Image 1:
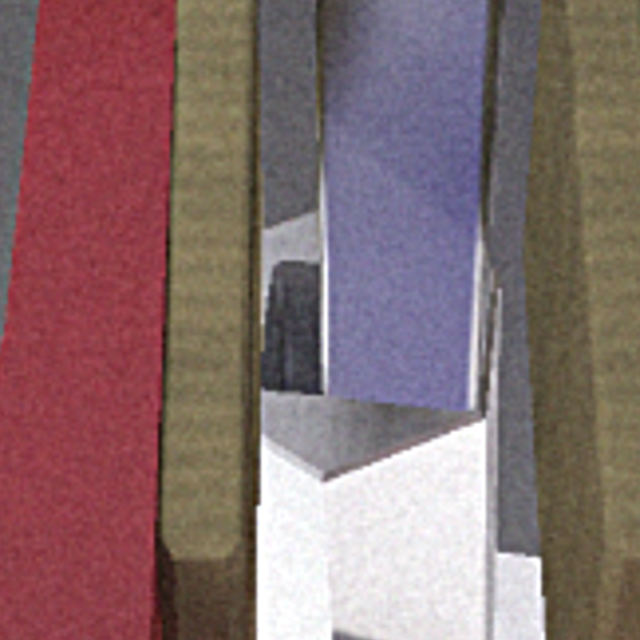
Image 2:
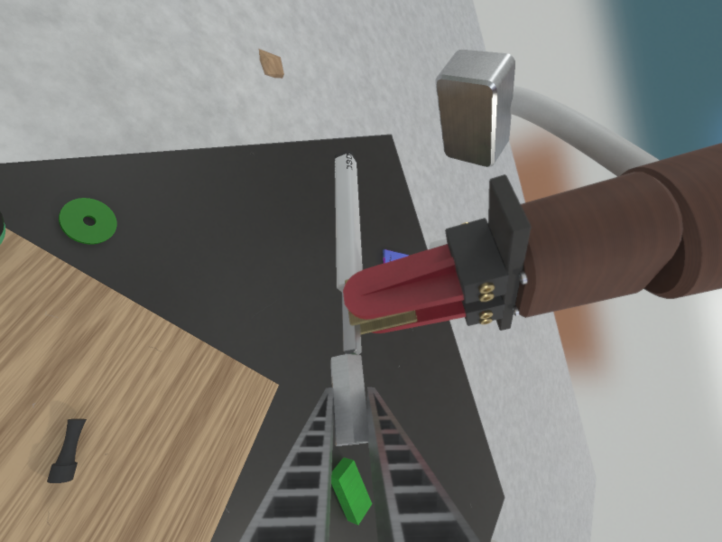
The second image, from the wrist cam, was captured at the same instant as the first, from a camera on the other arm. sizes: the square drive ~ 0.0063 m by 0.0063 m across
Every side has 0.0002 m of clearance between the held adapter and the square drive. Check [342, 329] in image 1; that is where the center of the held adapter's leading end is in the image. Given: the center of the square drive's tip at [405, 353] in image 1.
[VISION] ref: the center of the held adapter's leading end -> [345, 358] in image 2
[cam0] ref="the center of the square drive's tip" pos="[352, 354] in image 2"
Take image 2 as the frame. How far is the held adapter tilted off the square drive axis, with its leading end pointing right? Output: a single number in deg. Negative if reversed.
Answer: -3
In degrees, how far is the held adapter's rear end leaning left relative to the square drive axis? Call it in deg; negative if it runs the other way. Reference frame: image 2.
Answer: -3
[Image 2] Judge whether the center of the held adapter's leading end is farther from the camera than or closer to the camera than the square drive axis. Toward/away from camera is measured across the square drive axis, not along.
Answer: Closer
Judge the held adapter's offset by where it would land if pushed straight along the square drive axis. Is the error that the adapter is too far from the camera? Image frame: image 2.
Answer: No
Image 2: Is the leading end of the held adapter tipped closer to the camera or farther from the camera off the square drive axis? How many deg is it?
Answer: 0 degrees
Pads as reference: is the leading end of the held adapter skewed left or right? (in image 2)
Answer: Left
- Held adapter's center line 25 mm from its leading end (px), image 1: [356, 620]
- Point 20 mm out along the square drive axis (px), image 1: [400, 576]
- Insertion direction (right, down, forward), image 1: [-0.01, -0.61, -0.79]
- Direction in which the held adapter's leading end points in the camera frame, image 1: [-0.04, -0.65, -0.76]
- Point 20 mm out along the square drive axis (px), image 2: [354, 401]
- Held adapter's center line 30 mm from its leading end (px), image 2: [351, 433]
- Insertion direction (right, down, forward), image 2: [-0.05, -0.87, 0.49]
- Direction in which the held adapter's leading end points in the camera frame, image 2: [-0.10, -0.87, 0.48]
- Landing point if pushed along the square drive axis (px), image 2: [345, 353]
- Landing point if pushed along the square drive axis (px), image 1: [341, 303]
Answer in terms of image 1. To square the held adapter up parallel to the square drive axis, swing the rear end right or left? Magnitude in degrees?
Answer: Left, 1 degree
